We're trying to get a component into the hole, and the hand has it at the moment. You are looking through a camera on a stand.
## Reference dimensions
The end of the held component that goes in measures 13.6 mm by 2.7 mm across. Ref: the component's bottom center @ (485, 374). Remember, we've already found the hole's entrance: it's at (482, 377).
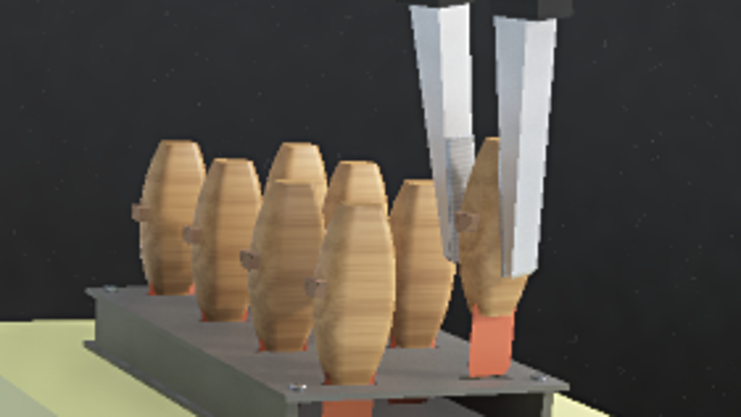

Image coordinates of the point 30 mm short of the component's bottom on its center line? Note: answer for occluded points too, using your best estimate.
(495, 256)
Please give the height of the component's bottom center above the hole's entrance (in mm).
1 mm
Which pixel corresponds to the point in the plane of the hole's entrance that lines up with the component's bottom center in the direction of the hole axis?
(484, 377)
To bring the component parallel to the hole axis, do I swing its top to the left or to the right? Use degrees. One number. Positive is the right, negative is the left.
0
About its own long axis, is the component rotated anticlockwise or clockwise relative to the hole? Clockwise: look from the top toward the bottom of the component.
Anticlockwise
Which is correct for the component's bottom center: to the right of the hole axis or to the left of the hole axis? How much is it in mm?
Right, 1 mm
